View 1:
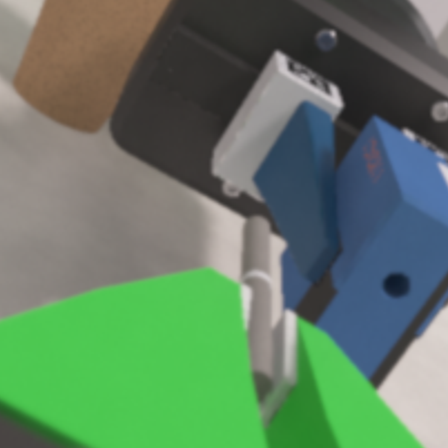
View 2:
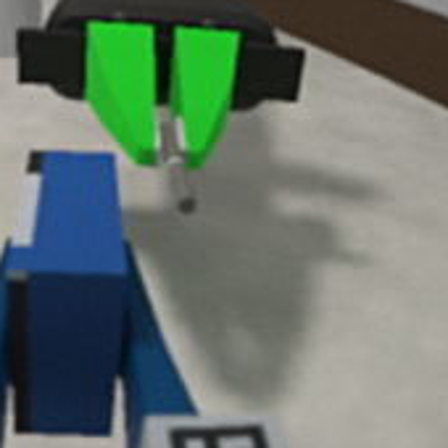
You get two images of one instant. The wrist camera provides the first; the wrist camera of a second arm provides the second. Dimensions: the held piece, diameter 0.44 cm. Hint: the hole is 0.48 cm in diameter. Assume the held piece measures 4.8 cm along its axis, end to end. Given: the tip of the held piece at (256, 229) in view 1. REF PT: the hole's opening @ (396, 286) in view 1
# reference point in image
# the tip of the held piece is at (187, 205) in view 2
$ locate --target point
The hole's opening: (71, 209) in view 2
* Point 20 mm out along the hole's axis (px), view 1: (412, 342)
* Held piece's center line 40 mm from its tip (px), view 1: (254, 353)
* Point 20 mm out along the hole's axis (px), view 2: (73, 170)
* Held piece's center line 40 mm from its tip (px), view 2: (167, 139)
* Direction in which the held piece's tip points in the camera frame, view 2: [-0.01, 0.44, -0.90]
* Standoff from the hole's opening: 5.9 mm
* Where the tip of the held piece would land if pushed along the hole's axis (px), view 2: (191, 218)
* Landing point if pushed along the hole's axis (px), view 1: (256, 215)

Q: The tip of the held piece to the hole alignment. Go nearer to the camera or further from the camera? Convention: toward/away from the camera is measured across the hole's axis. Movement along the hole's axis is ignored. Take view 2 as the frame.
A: Nearer

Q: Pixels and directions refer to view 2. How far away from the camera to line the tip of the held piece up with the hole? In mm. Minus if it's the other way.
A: -6.1

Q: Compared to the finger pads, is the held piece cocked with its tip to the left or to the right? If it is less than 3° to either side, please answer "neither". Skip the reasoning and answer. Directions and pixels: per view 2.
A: Right

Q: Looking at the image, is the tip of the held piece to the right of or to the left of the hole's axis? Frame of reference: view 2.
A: Right

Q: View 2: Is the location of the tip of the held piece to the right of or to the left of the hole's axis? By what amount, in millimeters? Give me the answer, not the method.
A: Right, 26.0 mm
